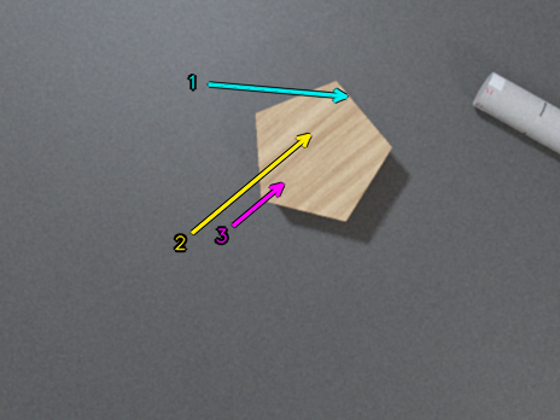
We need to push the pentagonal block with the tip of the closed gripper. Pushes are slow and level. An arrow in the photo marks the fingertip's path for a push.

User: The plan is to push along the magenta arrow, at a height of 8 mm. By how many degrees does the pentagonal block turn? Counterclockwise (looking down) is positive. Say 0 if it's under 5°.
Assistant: 0
